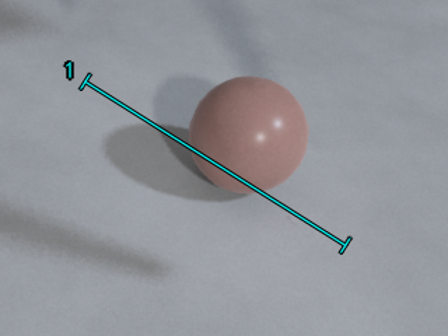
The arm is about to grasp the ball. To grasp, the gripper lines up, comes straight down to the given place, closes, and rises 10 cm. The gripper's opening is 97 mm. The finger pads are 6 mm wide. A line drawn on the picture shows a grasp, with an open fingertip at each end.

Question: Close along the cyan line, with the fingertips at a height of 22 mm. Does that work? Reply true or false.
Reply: false
